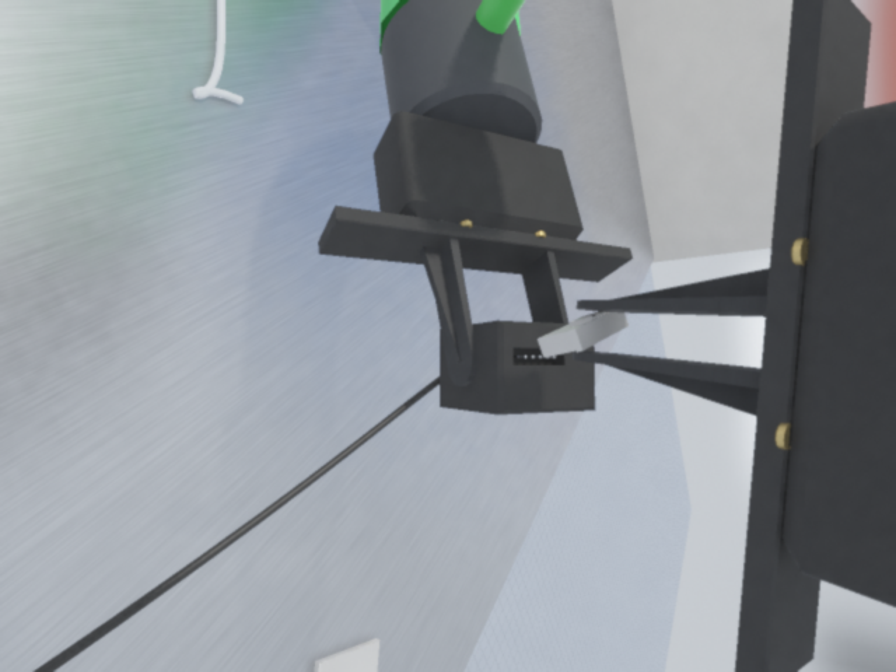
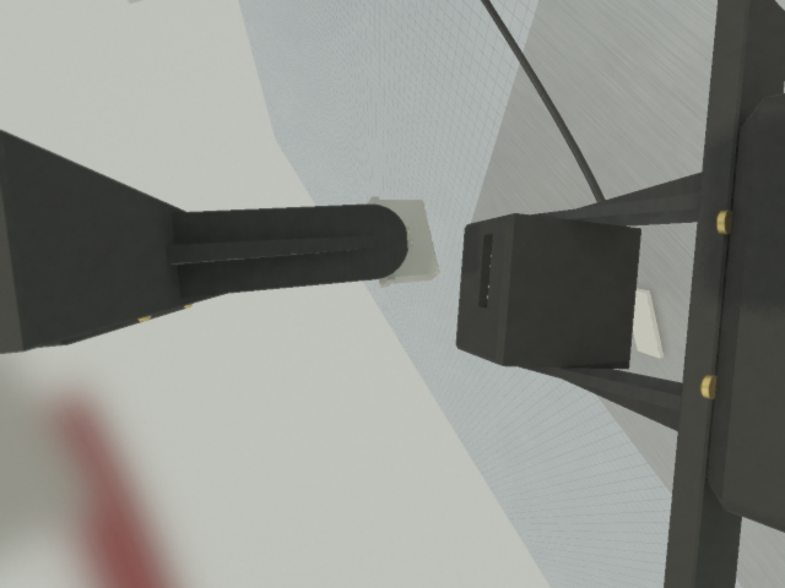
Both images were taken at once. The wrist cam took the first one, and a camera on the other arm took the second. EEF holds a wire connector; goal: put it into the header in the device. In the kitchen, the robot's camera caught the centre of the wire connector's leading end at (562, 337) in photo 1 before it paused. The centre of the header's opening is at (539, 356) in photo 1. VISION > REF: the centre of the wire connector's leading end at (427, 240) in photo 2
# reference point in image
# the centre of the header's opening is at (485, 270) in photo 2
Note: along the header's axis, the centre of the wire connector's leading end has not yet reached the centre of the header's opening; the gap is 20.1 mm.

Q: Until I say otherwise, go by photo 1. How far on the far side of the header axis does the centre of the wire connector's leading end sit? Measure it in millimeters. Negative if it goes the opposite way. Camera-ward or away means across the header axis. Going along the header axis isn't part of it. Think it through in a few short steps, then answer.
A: Photo 1: leading end at (562, 337), header at (539, 356)
Photo 2: leading end at (427, 240), header at (485, 270)
Let g be the gap along the axis, d the offset away from photo 1's camera, and s the offset downward in photo 1
s ≈ -5.6 mm
In photo 1 it looks 7.0 mm out along the axis: 0.6 g + 0.8 d + 0.02 s = 7.0
In photo 2 it looks 15.9 mm out along the axis: 0.9 g - 0.05 d + 0.44 s = 15.9
Solving: g = 20.1 mm, d = -6.2 mm
Final answer: -6.2

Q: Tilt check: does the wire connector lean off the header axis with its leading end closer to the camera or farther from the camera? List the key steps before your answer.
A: If it were straight, the wire connector would be seen about 40° from end-on
It's seen about 49° from end-on
Its tail end leans 49 - 40 = 9° farther from the camera, so its leading end points closer to the camera
Final answer: closer

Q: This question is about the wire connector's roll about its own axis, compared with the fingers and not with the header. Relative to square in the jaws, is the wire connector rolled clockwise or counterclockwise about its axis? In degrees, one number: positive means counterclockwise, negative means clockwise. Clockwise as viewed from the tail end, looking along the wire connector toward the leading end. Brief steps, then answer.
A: Across its leading end, its midline runs from (559, 328) to (565, 346)
Square in the fingers, that would run from (561, 328) to (563, 346)
So it's rolled about 20° counterclockwise
Final answer: 20

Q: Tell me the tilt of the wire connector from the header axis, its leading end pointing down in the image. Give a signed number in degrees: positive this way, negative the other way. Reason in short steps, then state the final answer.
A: Leading end at (562, 337)
10 mm back along its center line: (589, 330)
If it were straight, that would be at (586, 335)
The difference has a component of 4.4 px up in the image
At about 3.59 px/mm, that's 4.4 / 3.59 = 1.2 mm
Its tail end leans asin(1.2 / 10) = 7° that way, so its leading end points down in the image
Final answer: 7

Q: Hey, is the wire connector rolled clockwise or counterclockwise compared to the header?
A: counterclockwise
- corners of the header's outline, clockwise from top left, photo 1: (512, 347), (564, 348), (564, 365), (512, 365)
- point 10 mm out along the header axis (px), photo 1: (558, 355)
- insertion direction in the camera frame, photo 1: [-0.47, 0.05, 0.88]
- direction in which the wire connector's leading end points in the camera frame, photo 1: [-0.58, 0.18, 0.79]
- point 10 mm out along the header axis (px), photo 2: (453, 268)
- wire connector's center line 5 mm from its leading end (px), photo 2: (410, 240)
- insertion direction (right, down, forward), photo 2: [0.96, 0.06, 0.27]
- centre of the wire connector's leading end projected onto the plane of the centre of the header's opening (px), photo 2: (495, 246)
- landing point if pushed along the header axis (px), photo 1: (522, 340)
